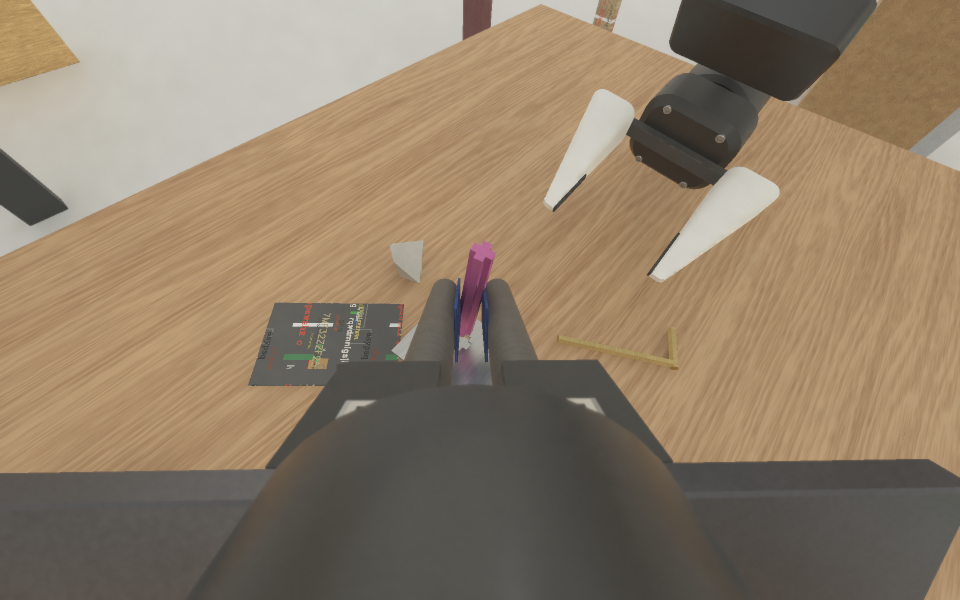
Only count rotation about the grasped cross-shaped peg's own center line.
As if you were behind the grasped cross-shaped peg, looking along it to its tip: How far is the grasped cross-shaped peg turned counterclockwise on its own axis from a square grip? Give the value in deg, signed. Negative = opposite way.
-27

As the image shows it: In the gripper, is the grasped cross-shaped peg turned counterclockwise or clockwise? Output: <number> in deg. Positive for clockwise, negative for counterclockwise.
27
